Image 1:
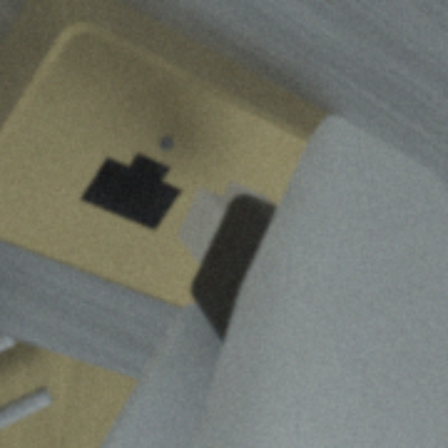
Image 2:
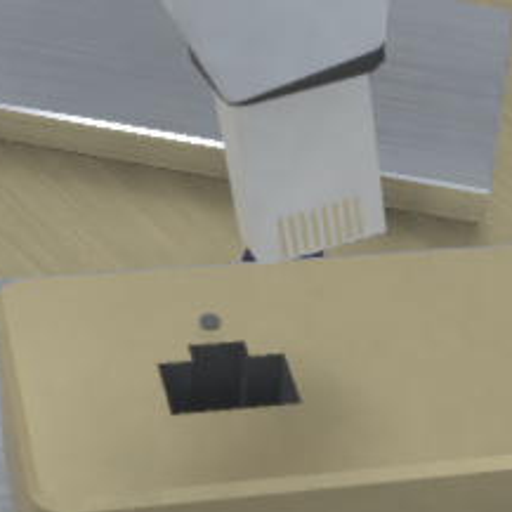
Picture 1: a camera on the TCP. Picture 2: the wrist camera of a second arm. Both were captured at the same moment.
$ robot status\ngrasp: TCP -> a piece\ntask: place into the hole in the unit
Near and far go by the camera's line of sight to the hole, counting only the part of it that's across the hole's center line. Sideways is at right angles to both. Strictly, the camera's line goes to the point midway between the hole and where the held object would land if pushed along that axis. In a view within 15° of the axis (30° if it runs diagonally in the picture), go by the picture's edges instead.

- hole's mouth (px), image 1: (131, 194)
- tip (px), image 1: (229, 227)
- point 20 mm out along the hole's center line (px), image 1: (170, 282)
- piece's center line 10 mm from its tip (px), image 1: (251, 250)
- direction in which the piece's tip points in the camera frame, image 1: [-0.25, -0.17, 0.95]
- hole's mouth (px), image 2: (229, 383)
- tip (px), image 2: (312, 236)
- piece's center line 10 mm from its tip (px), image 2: (296, 125)
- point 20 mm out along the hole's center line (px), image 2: (243, 191)
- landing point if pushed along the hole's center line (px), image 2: (300, 336)
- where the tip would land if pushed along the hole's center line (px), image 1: (204, 183)
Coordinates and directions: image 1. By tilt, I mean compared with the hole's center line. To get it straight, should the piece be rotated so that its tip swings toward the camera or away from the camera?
Toward the camera
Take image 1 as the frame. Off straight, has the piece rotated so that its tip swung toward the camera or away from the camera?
Away from the camera
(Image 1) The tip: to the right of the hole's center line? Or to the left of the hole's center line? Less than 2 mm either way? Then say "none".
right
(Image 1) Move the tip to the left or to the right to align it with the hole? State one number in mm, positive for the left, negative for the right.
9.3
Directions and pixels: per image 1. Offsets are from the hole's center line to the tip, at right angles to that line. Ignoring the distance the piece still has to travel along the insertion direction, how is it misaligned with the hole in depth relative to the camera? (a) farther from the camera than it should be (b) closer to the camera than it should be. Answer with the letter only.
a
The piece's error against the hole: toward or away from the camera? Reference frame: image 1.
Away
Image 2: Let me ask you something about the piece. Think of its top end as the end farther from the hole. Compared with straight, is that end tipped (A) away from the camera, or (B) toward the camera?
A
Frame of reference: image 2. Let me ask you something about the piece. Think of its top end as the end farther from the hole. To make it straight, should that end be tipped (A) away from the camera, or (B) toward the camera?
B
